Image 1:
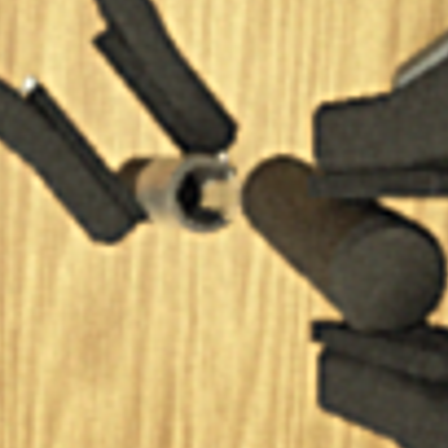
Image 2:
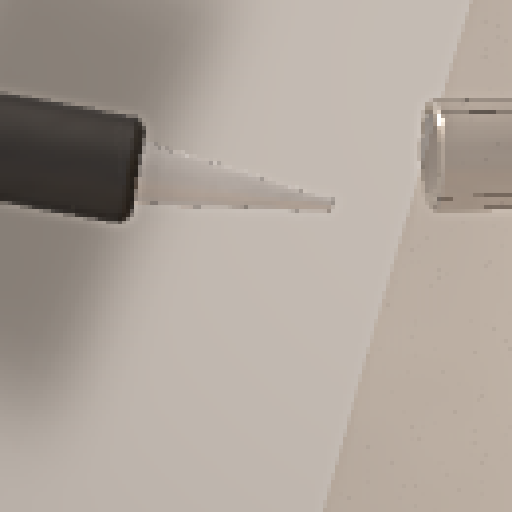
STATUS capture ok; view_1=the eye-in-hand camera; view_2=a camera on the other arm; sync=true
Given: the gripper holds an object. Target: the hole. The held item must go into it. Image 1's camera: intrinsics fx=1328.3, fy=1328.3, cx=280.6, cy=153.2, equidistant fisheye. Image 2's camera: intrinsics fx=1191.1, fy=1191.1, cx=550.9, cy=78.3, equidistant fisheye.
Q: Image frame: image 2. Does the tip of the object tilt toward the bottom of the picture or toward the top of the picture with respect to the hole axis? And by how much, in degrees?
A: Down, 10°
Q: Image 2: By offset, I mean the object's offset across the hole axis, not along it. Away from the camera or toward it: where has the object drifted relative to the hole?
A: Away from it
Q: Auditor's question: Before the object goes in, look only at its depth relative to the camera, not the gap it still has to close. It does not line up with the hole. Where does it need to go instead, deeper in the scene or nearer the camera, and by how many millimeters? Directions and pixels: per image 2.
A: Nearer the camera, 1.1 mm
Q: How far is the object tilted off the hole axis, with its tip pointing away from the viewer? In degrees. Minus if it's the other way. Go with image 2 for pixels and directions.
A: 1
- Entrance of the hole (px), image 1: (205, 194)
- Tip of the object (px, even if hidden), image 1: (255, 177)
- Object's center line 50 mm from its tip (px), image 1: (332, 234)
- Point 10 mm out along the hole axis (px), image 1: (224, 196)
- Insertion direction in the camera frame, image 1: [-0.32, 0.00, 0.95]
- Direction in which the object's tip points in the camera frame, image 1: [-0.18, -0.10, 0.98]
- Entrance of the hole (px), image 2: (429, 155)
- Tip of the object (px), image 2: (331, 204)
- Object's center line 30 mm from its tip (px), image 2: (45, 155)
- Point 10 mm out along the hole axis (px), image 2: (335, 156)
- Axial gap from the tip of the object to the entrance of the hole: 10.4 mm
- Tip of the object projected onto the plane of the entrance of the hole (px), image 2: (429, 202)
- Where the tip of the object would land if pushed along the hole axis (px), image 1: (234, 176)
